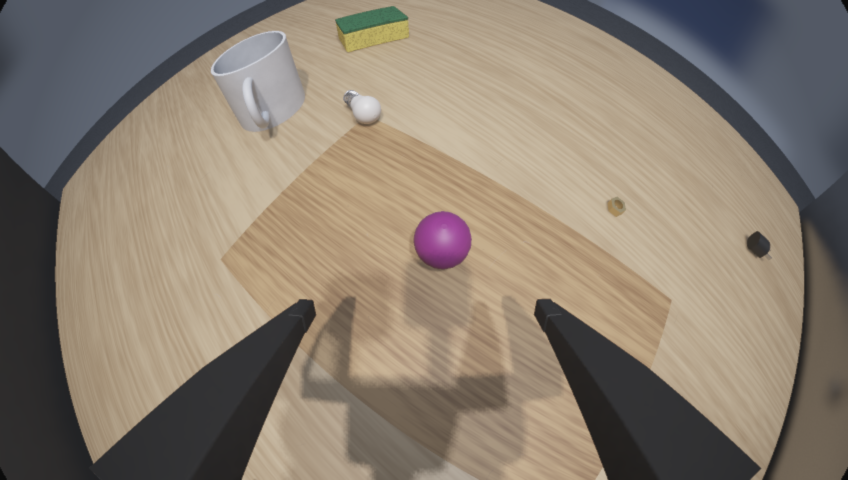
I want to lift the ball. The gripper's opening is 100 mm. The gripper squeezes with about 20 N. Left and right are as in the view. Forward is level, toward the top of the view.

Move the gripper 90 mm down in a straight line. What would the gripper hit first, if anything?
The table
